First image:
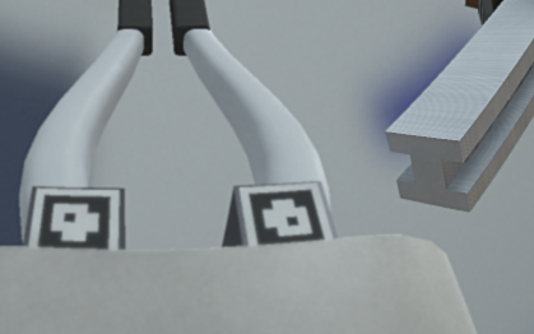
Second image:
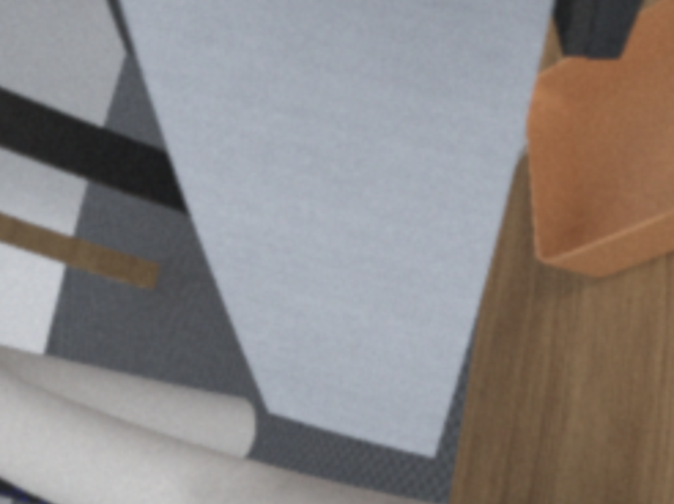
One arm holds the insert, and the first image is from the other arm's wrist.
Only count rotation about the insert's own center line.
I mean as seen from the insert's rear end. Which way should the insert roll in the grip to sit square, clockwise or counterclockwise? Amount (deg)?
counterclockwise, 16°

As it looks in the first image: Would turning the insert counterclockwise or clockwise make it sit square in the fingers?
clockwise
